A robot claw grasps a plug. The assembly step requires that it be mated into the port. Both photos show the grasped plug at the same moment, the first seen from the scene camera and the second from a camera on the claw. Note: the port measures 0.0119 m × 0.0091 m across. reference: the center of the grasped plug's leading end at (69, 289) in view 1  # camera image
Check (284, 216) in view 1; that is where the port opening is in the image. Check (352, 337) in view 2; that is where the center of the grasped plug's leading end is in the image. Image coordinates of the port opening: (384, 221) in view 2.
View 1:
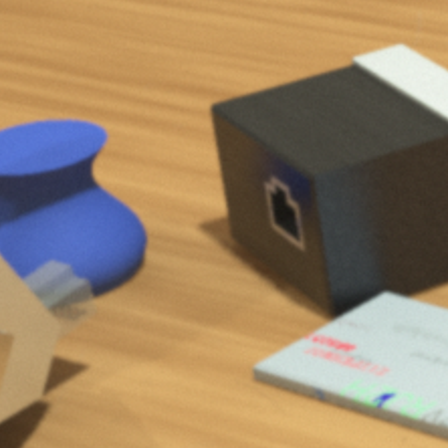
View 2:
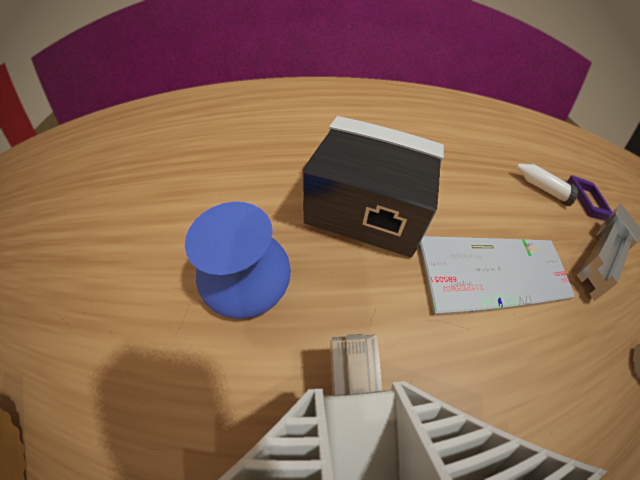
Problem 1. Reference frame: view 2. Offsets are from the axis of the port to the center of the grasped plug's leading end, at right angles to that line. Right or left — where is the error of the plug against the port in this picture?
Right

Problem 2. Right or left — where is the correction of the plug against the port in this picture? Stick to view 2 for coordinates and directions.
Left

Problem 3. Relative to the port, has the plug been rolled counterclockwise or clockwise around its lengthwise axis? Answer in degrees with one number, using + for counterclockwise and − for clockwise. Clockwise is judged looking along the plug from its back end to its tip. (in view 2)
-2

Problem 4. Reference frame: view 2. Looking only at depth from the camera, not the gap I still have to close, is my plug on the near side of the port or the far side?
It's on the far side.

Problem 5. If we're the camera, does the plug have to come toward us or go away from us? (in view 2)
toward us

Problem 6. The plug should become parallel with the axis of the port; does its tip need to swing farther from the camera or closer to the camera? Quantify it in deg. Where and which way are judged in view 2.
7° farther

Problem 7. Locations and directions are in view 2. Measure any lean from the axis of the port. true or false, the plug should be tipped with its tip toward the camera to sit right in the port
false

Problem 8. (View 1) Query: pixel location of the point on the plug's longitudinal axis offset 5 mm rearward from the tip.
(49, 303)

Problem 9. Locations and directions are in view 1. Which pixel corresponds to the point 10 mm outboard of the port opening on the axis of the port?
(233, 231)

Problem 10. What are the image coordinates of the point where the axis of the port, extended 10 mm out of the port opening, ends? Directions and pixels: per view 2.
(377, 243)

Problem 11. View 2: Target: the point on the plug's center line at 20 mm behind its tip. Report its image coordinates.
(357, 412)

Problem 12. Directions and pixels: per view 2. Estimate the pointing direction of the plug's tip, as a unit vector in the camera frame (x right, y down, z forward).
[-0.03, -0.86, 0.51]

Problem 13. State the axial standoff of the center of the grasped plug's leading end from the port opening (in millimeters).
41.8

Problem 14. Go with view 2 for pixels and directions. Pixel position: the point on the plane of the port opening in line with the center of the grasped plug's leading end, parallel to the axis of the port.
(388, 224)

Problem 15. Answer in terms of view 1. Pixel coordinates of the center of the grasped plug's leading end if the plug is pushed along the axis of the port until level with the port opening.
(289, 222)
